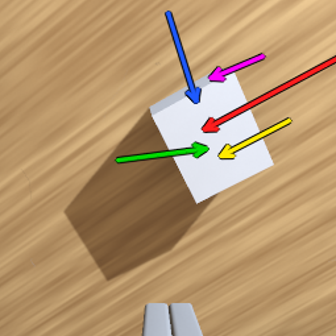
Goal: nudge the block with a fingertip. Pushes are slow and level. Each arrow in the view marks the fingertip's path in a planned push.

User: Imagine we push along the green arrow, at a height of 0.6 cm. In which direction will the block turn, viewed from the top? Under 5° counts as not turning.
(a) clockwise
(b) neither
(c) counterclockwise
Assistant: c

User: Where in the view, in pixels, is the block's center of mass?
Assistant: (208, 134)

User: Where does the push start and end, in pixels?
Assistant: From (117, 160) to (205, 148)
